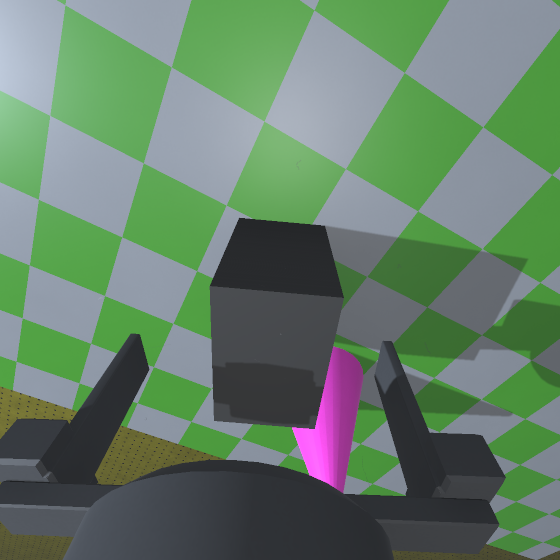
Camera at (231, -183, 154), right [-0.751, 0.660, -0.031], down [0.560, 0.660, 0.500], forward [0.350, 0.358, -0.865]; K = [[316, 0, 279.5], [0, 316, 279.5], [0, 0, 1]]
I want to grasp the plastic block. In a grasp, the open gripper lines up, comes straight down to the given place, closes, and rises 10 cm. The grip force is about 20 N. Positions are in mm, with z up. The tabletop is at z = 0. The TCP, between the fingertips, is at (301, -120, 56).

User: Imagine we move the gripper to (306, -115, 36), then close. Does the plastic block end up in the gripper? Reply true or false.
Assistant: true

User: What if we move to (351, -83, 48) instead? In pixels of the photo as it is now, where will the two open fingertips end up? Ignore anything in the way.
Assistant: (151, 425) and (331, 432)

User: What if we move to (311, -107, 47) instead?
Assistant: (162, 364) and (369, 370)

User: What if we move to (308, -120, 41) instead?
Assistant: (149, 336) and (357, 342)
